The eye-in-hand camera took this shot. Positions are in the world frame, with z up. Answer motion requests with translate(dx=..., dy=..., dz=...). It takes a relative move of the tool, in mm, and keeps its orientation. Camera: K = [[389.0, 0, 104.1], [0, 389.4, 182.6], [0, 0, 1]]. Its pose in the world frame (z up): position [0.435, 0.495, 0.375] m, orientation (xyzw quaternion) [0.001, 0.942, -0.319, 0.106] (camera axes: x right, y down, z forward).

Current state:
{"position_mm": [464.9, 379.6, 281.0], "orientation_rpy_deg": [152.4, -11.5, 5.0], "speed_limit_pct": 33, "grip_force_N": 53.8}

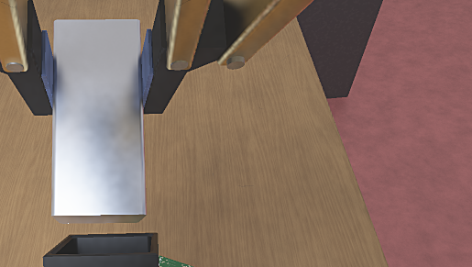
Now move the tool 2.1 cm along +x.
translate(dx=21.0, dy=0.0, dz=0.0)
